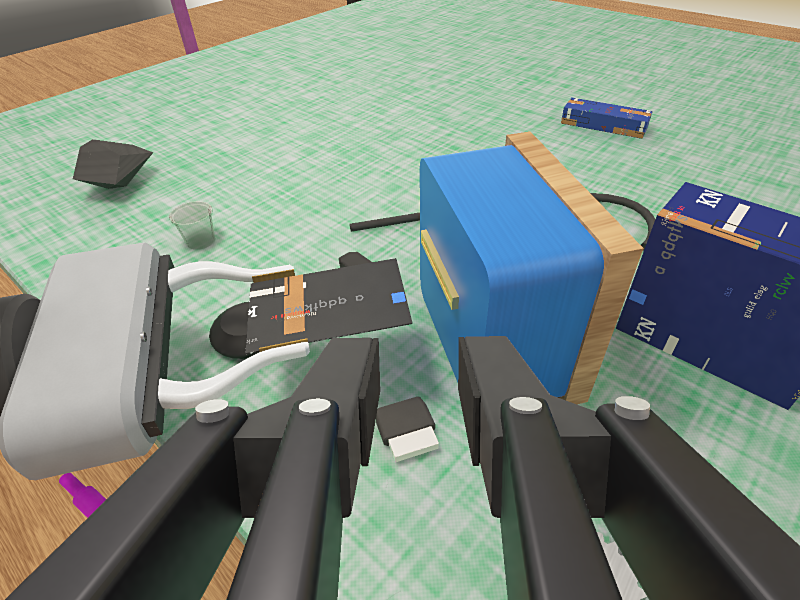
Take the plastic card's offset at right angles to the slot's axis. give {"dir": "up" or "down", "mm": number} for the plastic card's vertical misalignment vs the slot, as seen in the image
{"dir": "down", "mm": 8.5}
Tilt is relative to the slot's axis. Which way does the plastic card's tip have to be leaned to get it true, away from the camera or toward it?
Away
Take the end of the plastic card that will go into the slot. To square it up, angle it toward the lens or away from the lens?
Away from the lens
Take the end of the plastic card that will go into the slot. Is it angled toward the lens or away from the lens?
Toward the lens
